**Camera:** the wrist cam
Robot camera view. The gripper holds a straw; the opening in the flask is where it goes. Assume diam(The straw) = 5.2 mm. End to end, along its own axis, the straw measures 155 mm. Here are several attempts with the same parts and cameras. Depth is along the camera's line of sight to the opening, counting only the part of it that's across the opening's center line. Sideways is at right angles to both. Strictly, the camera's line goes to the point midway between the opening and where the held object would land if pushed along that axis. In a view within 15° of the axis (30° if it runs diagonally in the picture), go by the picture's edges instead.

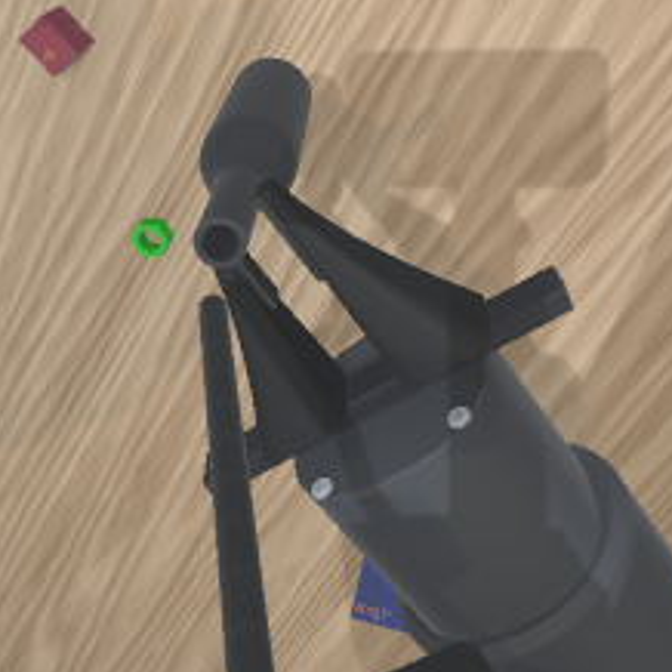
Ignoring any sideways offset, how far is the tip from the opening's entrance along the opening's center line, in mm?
10 mm

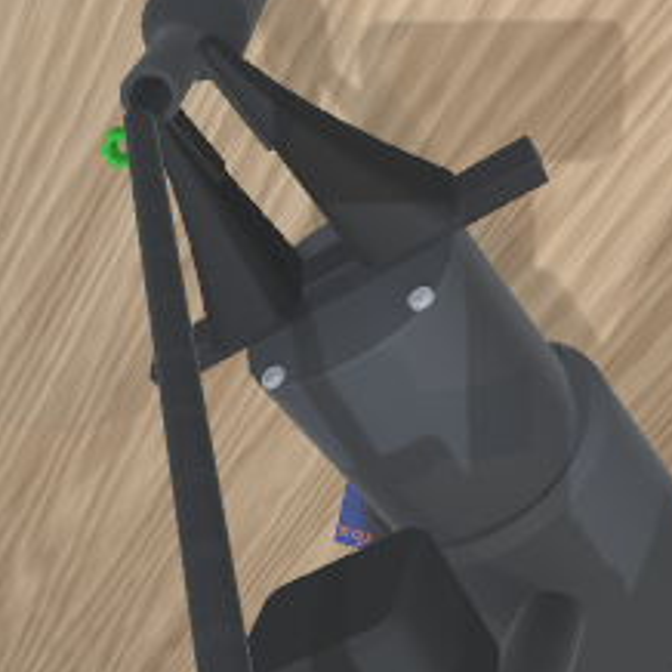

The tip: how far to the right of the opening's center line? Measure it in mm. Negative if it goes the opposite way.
0

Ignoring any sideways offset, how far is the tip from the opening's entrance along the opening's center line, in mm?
8 mm

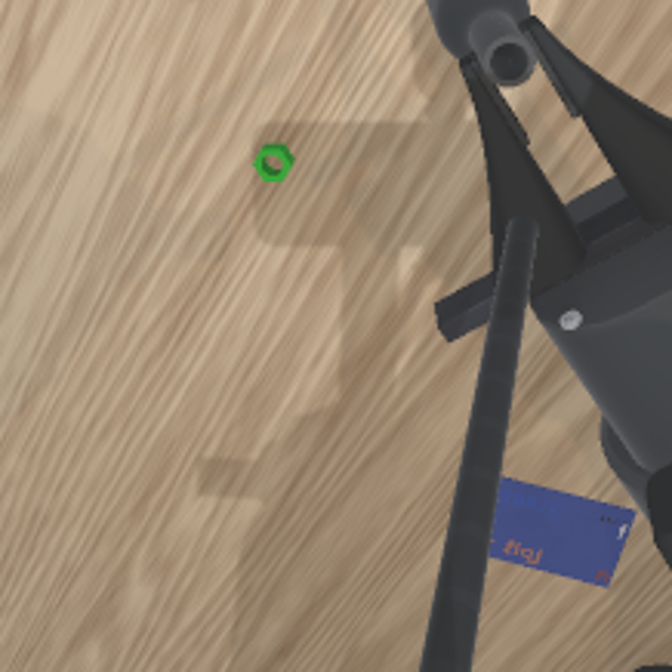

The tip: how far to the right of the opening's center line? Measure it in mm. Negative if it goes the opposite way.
-11

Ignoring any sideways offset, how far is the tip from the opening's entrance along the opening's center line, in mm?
Hard to tell when looking along the axis: about 20 to 42 mm. A side view would settle it.
